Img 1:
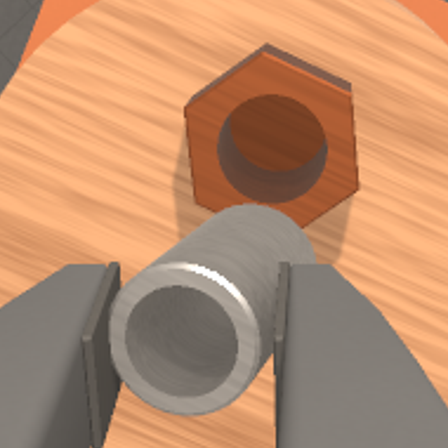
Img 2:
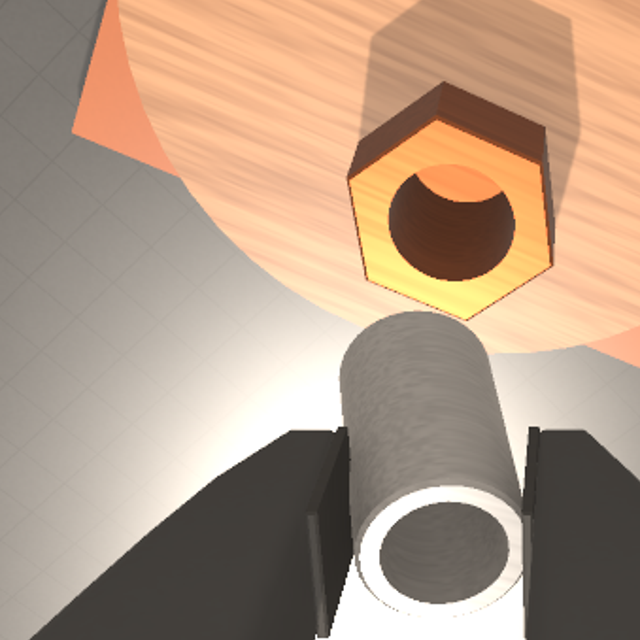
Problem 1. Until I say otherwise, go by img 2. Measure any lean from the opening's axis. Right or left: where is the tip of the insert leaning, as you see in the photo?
left
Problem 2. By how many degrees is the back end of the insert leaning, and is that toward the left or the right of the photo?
10°, toward the right.
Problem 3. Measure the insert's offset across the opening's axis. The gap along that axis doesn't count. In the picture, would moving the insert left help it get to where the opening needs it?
No
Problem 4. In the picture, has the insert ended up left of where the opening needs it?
Yes
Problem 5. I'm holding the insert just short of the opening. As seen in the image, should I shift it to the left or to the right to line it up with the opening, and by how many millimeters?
To the right, 0.8 mm
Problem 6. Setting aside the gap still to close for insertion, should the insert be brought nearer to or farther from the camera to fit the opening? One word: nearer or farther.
farther
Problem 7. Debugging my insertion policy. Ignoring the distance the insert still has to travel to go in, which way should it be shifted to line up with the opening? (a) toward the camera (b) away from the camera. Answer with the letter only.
b
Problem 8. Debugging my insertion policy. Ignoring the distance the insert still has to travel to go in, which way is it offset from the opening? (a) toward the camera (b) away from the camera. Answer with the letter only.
a
